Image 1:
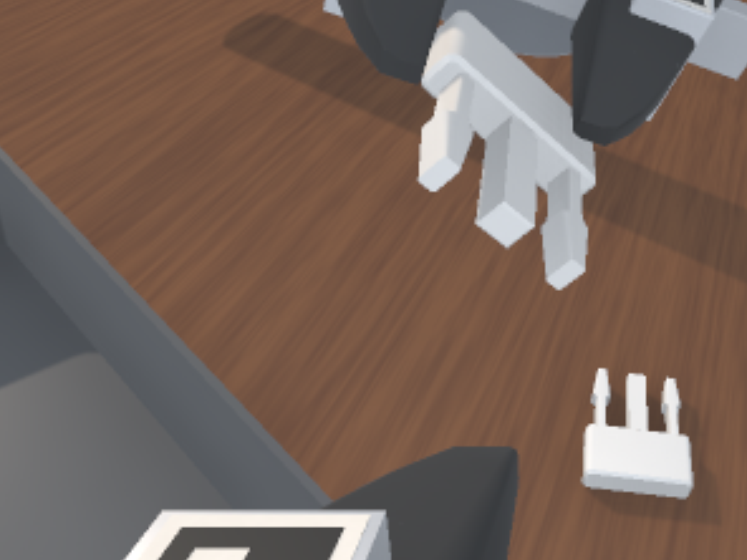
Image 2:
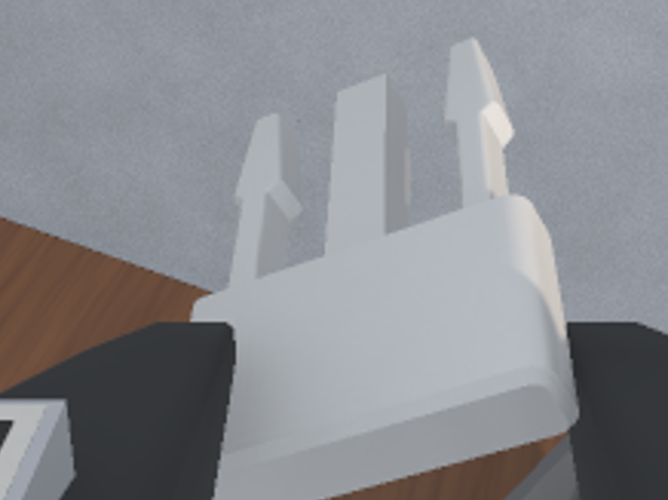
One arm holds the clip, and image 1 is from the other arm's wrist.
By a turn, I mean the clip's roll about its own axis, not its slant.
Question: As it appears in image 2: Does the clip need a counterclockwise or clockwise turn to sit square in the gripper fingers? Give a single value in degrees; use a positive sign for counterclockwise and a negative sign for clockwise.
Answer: -26
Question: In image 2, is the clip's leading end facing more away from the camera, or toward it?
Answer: Away
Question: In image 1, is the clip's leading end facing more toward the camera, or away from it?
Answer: Toward
